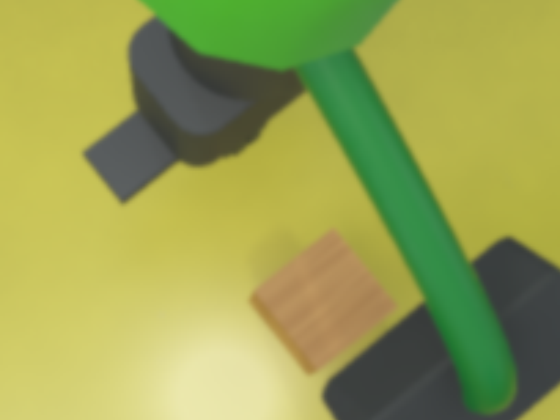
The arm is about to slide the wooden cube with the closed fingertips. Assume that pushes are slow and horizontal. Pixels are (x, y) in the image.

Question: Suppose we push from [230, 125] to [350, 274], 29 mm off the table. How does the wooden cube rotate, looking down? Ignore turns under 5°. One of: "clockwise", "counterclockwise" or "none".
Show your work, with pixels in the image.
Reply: In the image, it goes mostly down.
The center of mass is at [320, 304]. Projected to the push's height, it's at [324, 300].
The push's line passes right of the center of mass.
Pushing down, right of the center of mass, turns it clockwise.
Answer: clockwise
